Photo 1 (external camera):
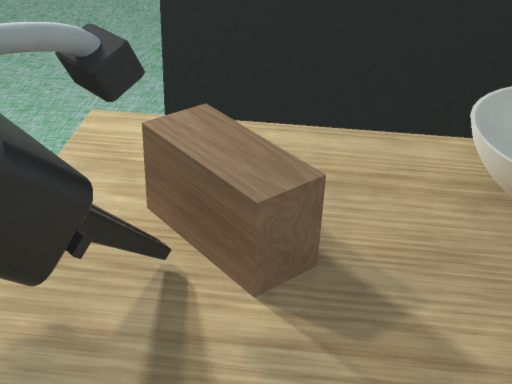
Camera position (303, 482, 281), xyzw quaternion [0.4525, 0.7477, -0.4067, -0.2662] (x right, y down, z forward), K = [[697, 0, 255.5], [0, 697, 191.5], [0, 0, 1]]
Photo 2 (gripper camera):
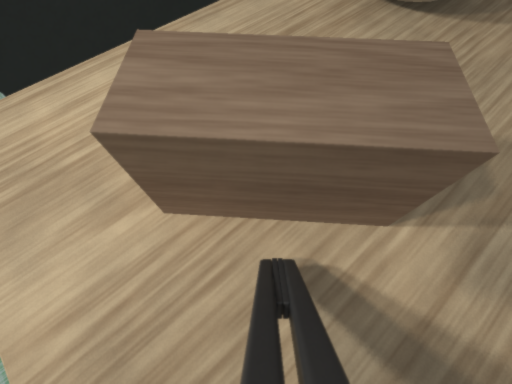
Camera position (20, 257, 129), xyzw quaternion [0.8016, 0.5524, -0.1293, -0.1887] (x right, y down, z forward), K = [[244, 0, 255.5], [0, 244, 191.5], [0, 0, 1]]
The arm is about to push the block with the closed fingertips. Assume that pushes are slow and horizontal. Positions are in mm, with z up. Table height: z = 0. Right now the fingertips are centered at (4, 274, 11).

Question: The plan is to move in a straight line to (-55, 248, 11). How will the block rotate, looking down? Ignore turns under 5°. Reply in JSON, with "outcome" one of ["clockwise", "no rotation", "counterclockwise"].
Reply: {"outcome": "clockwise"}

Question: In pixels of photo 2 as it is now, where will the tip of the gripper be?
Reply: (192, 178)
